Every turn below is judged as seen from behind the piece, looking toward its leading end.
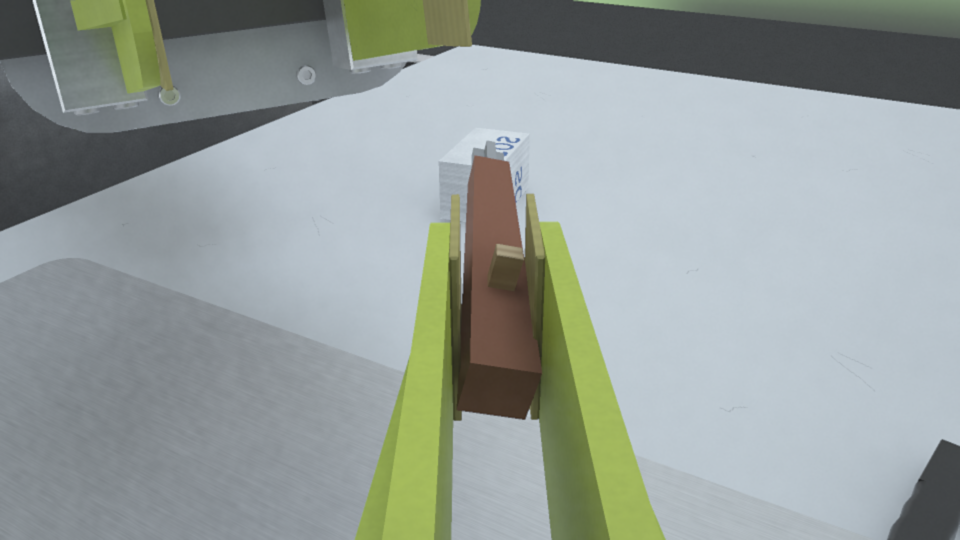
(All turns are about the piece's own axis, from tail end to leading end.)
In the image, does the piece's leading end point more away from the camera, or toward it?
away
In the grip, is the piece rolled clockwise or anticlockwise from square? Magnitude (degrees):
13 degrees clockwise
